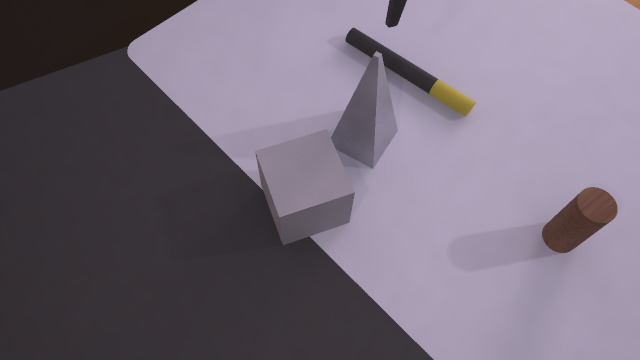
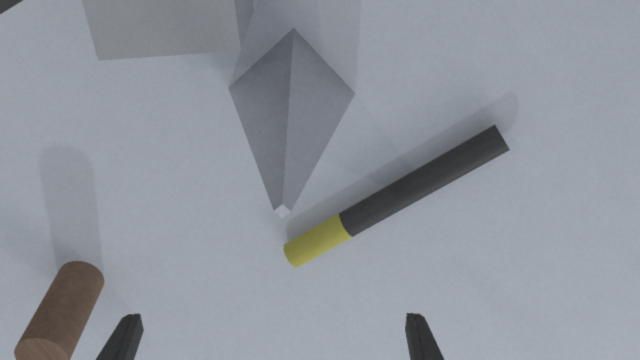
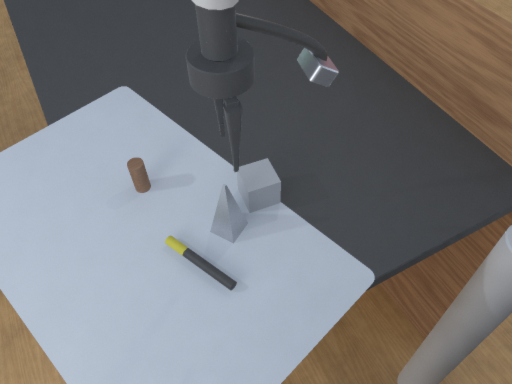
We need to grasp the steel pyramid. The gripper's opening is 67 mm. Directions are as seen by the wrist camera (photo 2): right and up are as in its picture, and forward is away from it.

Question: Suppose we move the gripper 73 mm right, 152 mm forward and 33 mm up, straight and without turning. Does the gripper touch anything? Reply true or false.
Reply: false
